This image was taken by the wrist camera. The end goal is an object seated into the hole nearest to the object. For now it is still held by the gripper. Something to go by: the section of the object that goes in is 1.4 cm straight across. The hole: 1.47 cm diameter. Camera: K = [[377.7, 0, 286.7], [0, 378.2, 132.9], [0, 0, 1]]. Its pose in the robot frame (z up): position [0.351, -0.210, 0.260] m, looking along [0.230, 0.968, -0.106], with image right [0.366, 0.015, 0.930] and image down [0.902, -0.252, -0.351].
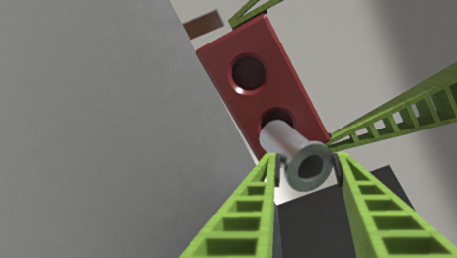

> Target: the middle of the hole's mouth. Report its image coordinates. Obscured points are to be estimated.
[277, 126]
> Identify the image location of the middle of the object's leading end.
[274, 135]
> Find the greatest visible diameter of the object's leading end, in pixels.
34 px
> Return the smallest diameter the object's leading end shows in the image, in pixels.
27 px
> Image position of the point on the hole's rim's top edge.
[277, 110]
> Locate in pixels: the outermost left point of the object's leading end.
[259, 139]
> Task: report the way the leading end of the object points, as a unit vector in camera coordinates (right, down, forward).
[-0.46, -0.38, 0.80]
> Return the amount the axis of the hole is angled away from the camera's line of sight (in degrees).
12.0°
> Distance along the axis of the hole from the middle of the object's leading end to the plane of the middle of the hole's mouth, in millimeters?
Hard to tell when looking along the axis: probably 4 to 22 mm. A look from the side would settle it.
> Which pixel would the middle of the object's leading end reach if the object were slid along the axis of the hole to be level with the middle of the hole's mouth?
[273, 130]
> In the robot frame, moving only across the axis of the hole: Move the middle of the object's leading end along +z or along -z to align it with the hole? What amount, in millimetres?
+z, 2 mm
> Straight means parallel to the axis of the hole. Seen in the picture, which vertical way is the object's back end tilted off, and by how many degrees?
Down, 11.6°
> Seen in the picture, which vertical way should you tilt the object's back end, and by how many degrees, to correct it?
Up, 11.6°
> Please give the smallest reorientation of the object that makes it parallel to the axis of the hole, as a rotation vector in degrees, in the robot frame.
[17, -2, -19]
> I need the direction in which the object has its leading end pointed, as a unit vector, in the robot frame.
[-0.33, 0.87, -0.38]
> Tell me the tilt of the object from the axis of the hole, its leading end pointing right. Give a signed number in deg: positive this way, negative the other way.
-22.8
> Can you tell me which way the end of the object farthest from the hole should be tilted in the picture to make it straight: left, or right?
Left
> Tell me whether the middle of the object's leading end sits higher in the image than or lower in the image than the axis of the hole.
lower
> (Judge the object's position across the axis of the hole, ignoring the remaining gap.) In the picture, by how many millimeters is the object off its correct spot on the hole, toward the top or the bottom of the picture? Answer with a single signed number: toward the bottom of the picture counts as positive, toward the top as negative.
+2 mm
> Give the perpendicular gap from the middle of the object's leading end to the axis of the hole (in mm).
2 mm
